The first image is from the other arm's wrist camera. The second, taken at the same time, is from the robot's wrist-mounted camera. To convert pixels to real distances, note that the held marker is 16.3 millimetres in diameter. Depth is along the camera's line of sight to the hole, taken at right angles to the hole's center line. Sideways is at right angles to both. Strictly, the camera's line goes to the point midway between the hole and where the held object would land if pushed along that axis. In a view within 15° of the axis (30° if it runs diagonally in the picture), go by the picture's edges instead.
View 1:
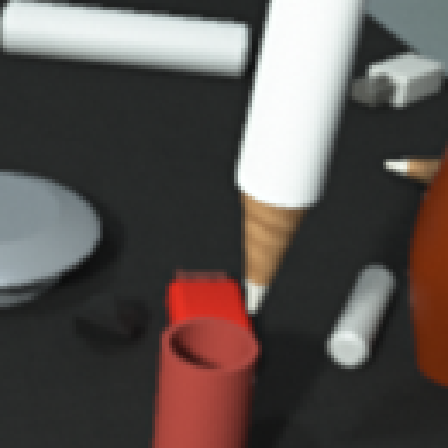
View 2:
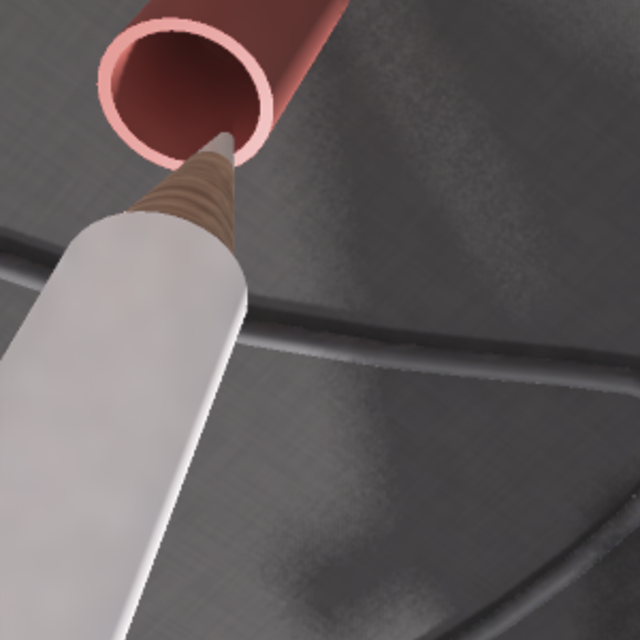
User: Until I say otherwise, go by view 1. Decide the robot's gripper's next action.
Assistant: Tilt the held marker's tail end 4.7 degrees to the left and 2.0 degrees away from the viewer, pivoting on its leading end. Shift the held marker 7.7 mm to the left and 2.8 mm away from the viewer. Then slide it straight in.
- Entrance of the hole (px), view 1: [210, 344]
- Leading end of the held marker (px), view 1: [252, 309]
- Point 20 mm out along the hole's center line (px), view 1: [218, 258]
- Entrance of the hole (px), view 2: [185, 98]
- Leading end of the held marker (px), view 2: [225, 139]
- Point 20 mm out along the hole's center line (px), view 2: [119, 187]
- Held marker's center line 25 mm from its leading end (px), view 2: [164, 267]
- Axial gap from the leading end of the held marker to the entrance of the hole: 11.1 mm
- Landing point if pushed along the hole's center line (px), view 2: [256, 91]
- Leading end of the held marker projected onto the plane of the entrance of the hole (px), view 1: [247, 356]
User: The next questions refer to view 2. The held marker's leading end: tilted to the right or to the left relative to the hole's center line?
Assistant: Left
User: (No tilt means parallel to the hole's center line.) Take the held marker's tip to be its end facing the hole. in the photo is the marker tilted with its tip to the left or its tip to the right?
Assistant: left
